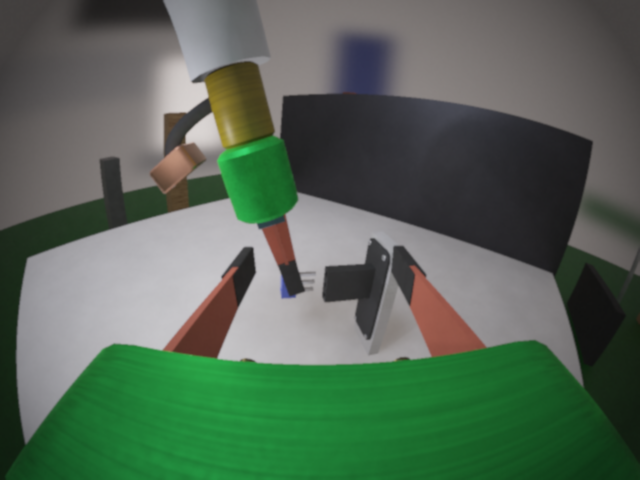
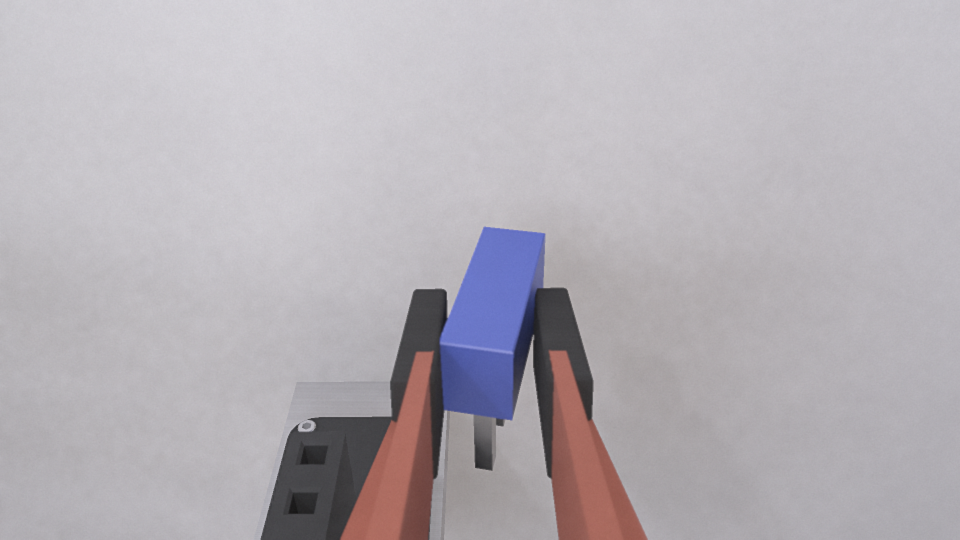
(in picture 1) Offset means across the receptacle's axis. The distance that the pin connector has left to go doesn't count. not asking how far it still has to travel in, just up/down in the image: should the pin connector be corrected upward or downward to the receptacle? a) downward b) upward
a
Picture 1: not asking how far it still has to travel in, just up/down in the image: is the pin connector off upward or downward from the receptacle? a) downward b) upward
b
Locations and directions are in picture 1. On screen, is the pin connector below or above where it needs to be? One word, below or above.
above
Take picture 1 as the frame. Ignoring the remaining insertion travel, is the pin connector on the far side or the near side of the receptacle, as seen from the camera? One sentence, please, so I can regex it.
It is on the far side.
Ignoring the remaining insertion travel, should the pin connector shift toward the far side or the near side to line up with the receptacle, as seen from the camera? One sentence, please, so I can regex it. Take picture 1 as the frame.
It should shift toward the near side.
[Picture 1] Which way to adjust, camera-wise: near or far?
Near.
